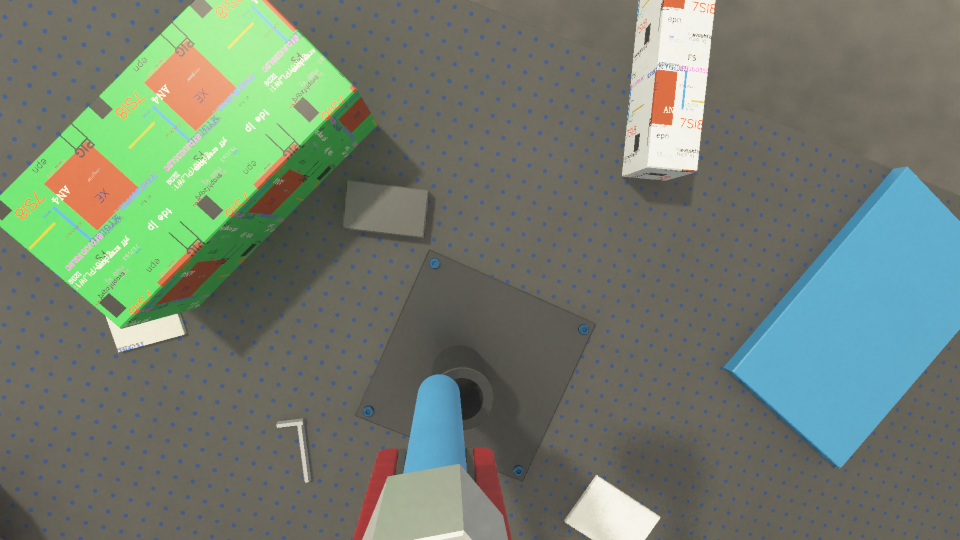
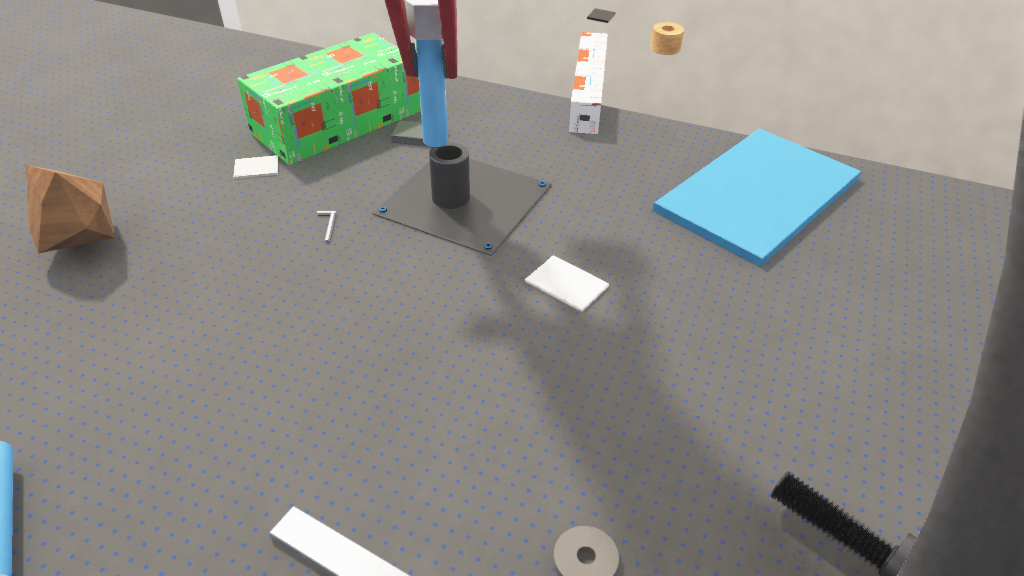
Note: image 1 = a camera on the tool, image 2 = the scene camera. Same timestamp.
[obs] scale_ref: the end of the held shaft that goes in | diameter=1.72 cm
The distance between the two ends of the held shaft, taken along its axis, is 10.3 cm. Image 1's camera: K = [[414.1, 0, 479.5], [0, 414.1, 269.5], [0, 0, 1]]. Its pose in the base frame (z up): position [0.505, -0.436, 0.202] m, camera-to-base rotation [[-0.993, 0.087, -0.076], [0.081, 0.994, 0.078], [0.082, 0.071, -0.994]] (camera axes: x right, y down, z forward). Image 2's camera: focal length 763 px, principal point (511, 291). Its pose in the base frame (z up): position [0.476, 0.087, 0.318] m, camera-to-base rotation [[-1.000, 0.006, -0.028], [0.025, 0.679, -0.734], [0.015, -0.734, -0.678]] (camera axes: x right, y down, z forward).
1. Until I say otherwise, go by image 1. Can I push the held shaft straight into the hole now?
No. Move the held shaft 9 mm right and 5 mm farther from the camera. Then guide it straight in.
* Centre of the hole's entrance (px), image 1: (461, 399)
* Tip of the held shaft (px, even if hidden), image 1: (438, 393)
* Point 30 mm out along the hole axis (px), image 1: (464, 431)
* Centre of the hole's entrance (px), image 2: (448, 152)
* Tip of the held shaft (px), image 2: (435, 143)
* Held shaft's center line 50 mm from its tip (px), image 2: (431, 76)
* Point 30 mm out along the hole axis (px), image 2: (447, 114)
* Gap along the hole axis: 4 mm
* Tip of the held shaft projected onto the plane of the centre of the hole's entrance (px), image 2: (436, 148)
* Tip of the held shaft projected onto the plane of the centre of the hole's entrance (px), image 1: (439, 389)
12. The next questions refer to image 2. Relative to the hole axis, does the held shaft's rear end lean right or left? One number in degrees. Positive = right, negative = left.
0.0
